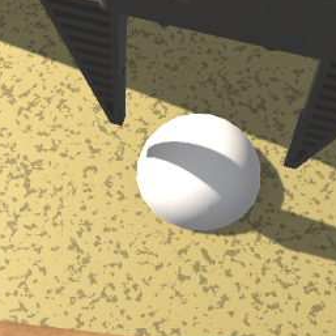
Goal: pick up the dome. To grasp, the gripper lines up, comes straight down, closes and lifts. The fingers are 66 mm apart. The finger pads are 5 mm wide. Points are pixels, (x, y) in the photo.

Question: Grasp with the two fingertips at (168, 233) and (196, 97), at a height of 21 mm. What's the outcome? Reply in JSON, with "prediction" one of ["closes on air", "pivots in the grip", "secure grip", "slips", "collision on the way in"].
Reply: {"prediction": "slips"}
